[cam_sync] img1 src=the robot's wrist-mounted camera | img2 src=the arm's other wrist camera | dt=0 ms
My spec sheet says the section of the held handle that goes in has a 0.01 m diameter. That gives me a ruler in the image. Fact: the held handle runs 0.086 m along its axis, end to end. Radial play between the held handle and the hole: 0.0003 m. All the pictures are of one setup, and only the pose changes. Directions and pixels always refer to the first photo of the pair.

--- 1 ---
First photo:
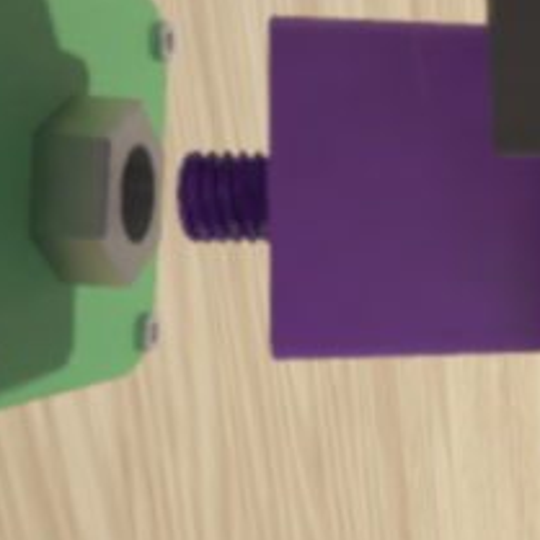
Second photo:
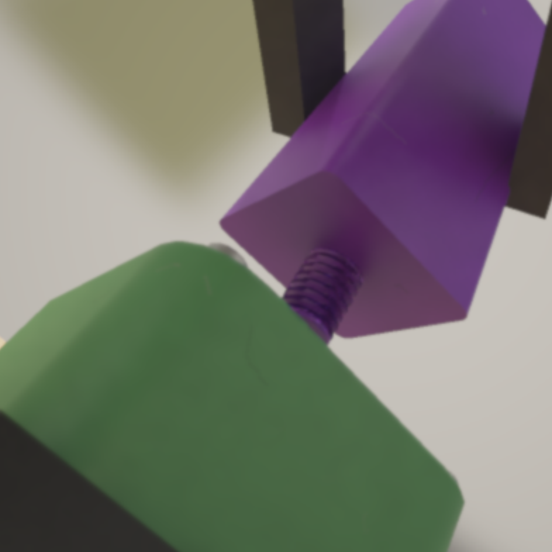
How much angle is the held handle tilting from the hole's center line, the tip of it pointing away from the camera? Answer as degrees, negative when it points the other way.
+1

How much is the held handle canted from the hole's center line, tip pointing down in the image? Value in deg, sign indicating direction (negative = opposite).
+4

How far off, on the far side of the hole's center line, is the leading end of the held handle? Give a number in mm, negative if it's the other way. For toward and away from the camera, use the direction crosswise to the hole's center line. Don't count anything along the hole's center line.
+0.1

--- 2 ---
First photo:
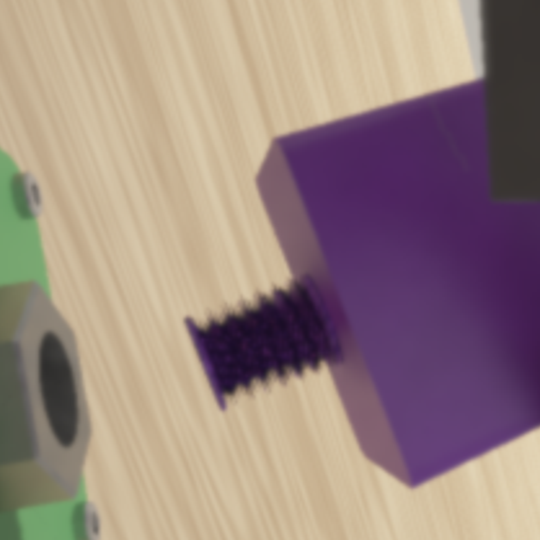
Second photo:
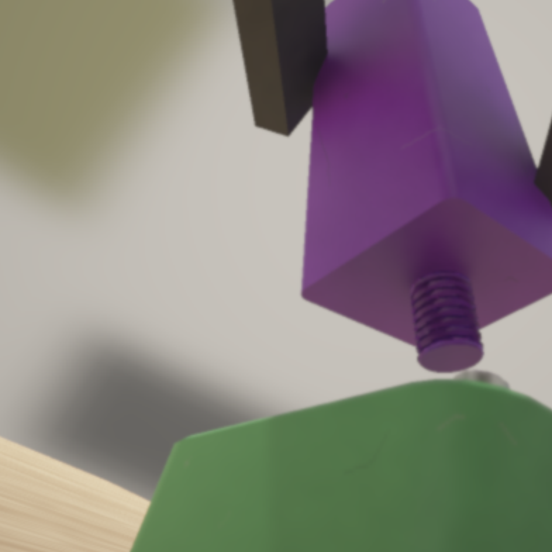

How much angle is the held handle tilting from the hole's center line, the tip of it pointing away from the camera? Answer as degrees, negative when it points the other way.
-10

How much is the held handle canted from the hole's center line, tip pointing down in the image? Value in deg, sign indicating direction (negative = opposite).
+12

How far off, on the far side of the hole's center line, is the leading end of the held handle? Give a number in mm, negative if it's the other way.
+2.8

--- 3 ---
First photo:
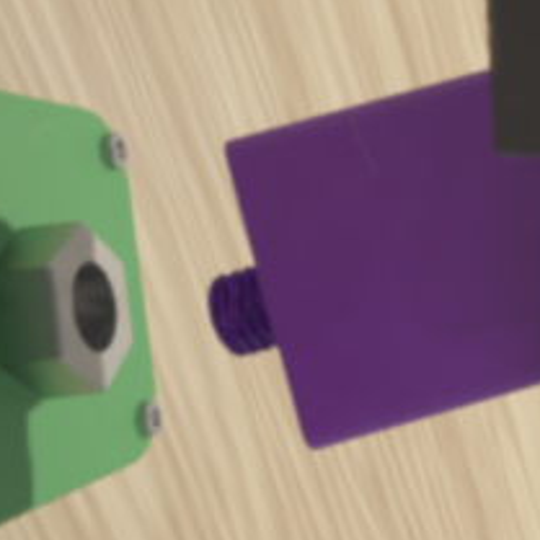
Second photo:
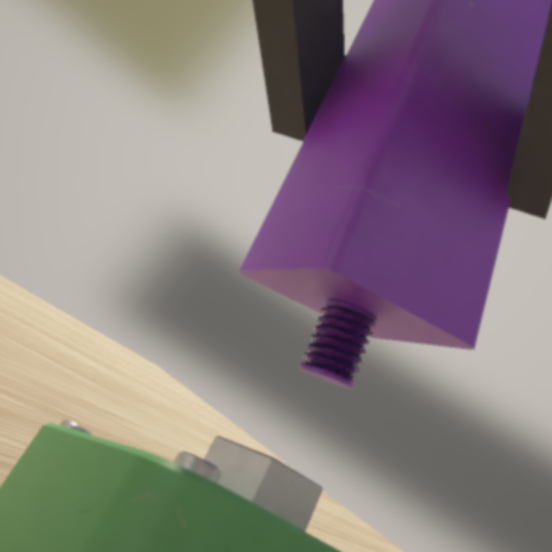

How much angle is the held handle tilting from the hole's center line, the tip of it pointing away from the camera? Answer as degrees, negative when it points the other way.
+7

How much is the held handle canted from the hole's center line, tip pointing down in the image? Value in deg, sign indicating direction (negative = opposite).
+9

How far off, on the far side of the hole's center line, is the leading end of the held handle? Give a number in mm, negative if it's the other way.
-0.3

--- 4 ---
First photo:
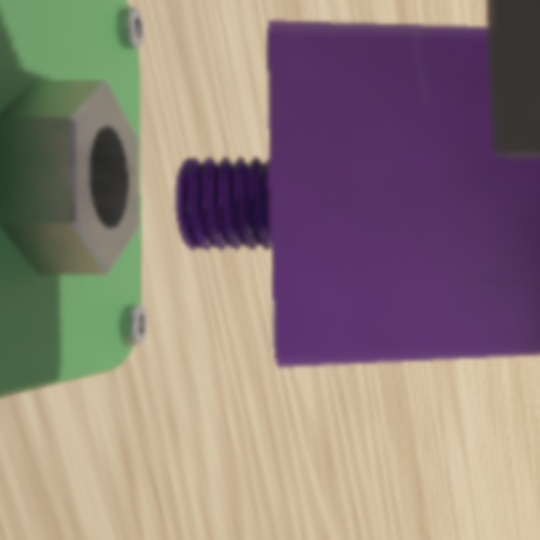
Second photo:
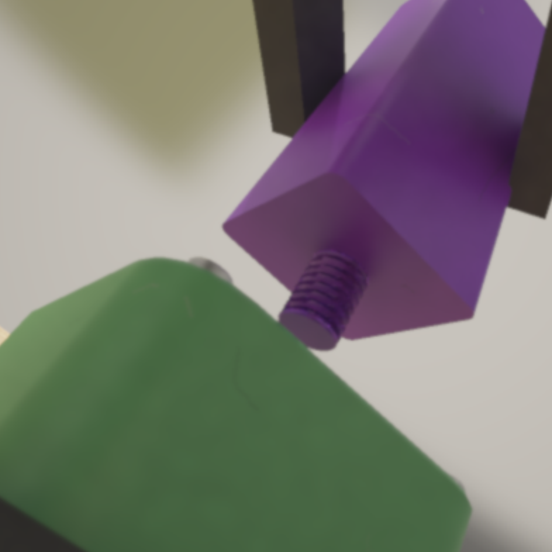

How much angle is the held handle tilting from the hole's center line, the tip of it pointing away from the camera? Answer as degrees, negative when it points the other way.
-1

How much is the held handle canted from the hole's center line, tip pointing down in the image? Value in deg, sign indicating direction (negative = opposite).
+1

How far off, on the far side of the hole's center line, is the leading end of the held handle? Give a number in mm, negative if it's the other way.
+1.6

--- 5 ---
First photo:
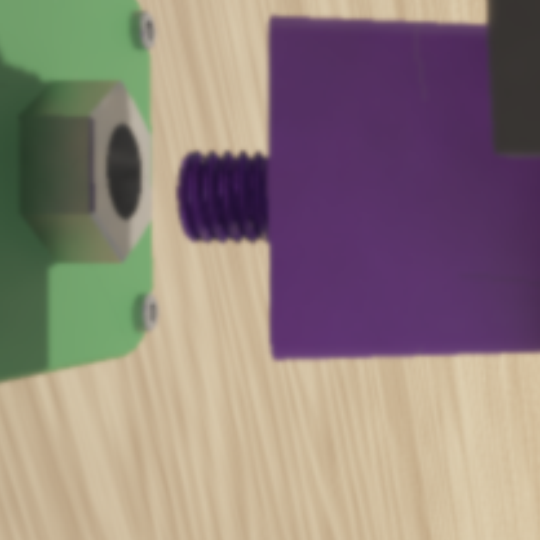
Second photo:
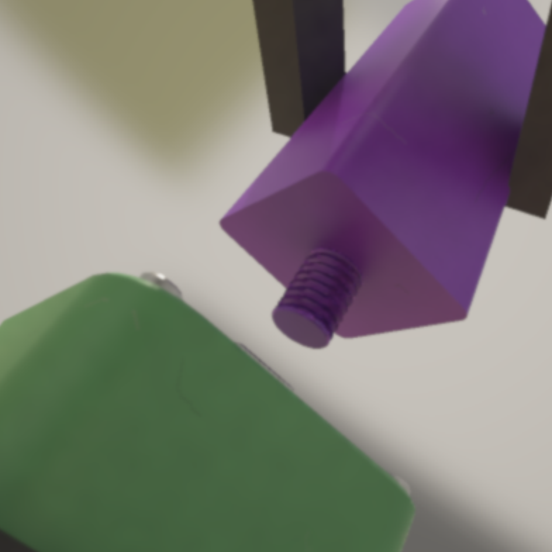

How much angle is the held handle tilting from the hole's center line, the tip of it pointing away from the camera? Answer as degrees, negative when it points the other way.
0

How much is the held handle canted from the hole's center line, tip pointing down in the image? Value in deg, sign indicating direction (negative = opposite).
0

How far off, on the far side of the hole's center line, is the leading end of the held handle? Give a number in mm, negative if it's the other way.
-4.9

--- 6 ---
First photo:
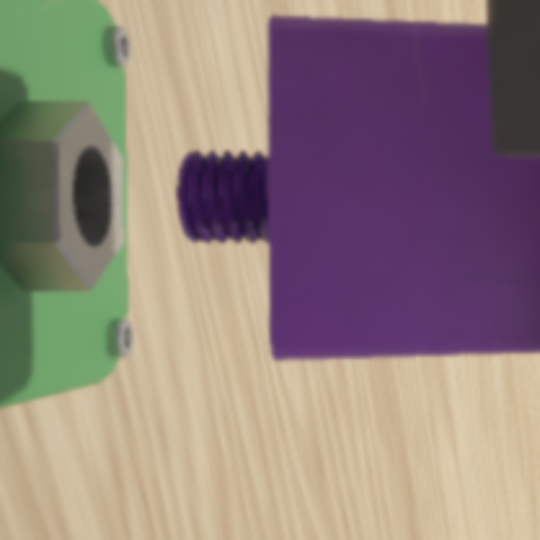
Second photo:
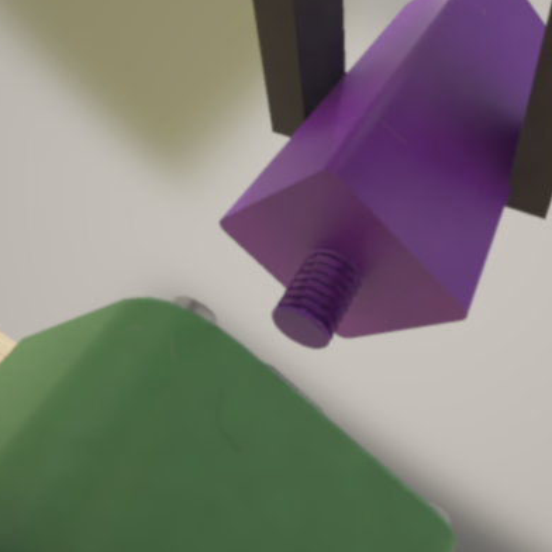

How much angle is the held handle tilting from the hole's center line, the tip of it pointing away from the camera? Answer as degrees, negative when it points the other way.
0

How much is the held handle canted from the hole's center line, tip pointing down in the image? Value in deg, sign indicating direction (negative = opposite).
0

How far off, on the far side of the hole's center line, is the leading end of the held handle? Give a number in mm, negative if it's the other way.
0.0
